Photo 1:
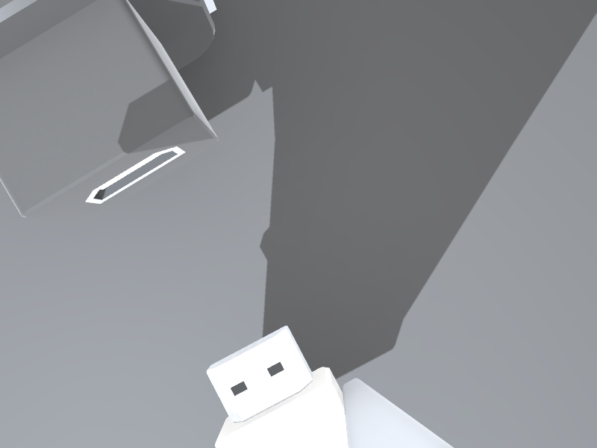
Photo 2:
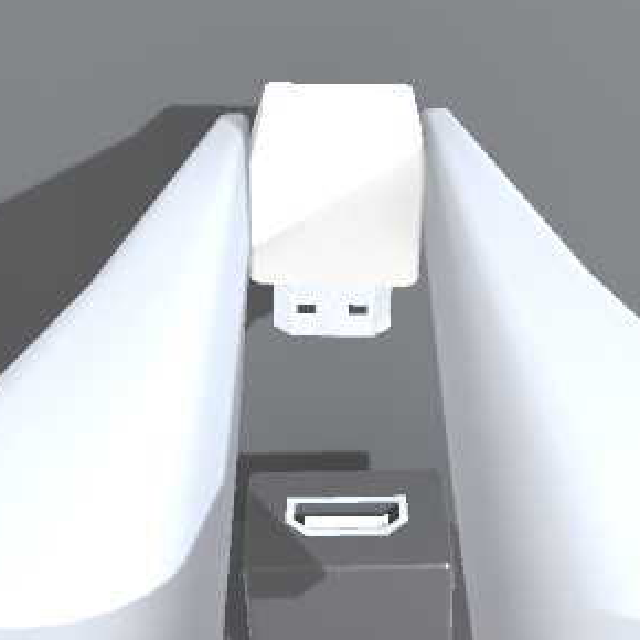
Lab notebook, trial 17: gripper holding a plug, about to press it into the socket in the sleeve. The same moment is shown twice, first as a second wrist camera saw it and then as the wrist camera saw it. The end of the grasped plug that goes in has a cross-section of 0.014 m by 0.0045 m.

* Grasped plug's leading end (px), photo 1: x=246, y=348
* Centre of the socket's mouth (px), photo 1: x=133, y=174
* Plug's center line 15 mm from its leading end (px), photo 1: x=291, y=436
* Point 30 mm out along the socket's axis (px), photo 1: x=232, y=340
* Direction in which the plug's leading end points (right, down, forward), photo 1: [-0.47, -0.88, 0.03]
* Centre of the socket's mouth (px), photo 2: x=346, y=516
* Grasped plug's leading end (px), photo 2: x=331, y=325
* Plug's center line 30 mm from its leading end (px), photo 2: x=338, y=108
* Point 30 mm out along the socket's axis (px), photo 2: x=341, y=339
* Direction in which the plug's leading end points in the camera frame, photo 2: [-0.01, 0.86, 0.52]
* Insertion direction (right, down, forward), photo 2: [0.05, 0.87, 0.50]
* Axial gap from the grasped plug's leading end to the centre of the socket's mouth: 32.2 mm
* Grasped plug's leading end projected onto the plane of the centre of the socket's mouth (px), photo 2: x=338, y=516
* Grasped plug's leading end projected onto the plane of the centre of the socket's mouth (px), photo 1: x=140, y=171
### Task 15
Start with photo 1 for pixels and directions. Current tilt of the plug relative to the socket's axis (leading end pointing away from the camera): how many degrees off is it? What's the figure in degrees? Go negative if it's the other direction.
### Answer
0
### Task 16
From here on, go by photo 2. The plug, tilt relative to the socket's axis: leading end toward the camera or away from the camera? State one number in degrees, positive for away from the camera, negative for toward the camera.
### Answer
1
